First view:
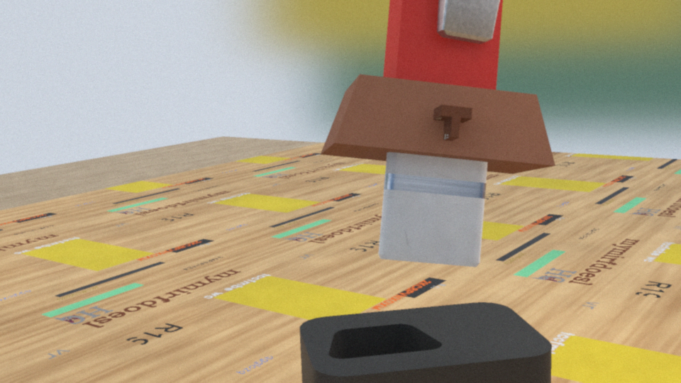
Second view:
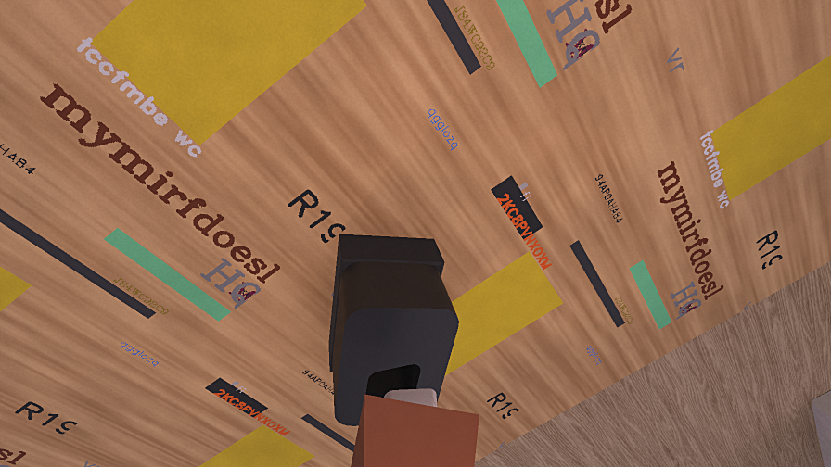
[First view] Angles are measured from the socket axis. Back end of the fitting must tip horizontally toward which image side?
Left

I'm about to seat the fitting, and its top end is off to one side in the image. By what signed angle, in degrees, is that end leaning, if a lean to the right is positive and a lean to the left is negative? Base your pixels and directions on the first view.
6°

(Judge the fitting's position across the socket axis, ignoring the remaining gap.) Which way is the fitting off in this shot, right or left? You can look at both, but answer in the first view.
It's off to the right.

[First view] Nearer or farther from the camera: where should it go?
nearer

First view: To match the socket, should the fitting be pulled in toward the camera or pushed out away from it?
Pulled in

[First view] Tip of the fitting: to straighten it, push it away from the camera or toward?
Away

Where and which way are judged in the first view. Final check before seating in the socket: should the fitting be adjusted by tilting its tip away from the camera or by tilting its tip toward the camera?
It should be adjusted by tilting its tip 15° away from the camera.

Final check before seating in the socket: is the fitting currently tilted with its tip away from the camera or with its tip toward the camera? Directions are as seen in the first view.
It is tilted with its tip 15° toward the camera.
